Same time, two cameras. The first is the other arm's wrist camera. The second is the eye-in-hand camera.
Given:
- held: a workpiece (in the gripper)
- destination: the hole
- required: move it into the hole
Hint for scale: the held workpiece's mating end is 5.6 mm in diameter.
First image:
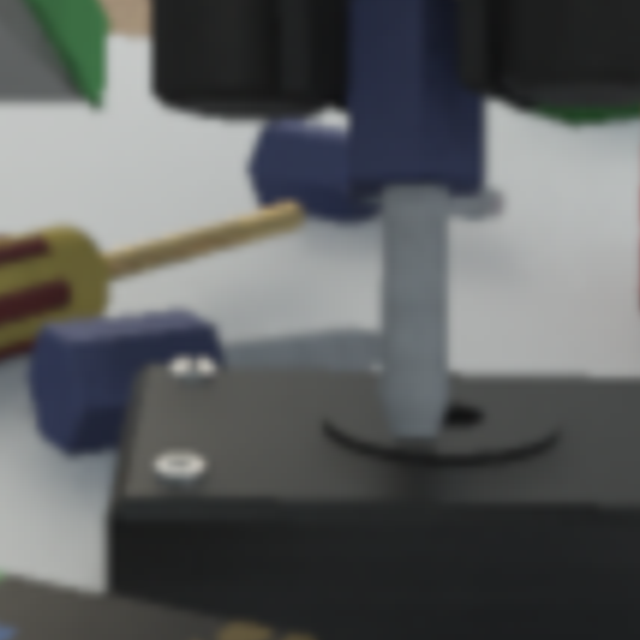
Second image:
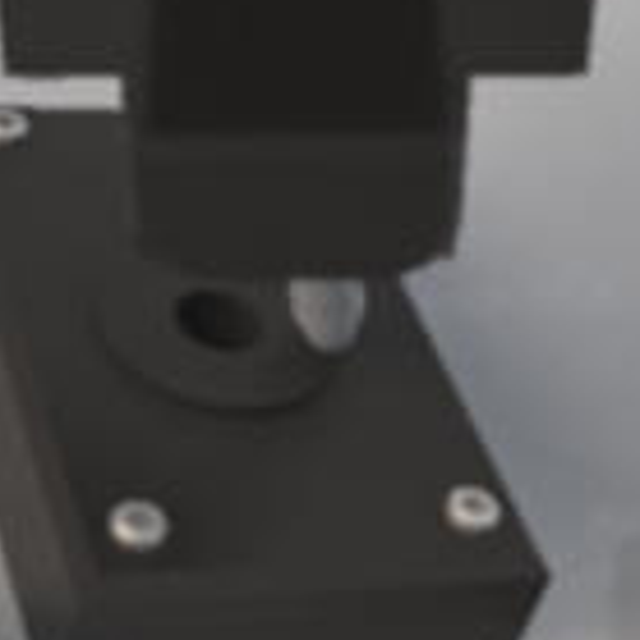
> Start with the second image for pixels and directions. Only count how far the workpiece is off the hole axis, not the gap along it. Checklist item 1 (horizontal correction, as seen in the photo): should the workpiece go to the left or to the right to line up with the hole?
Left
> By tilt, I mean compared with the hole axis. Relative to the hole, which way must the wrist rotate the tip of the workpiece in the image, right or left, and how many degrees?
Left, 18 degrees
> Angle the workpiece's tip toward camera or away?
toward
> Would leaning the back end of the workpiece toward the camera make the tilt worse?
Yes
